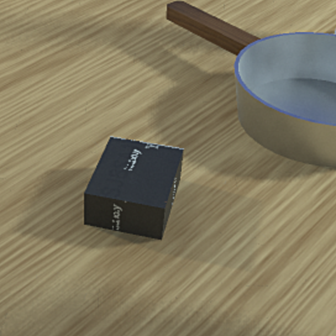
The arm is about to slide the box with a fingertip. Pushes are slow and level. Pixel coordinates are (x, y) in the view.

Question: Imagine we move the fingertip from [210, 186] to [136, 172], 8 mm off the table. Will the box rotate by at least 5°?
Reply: Yes
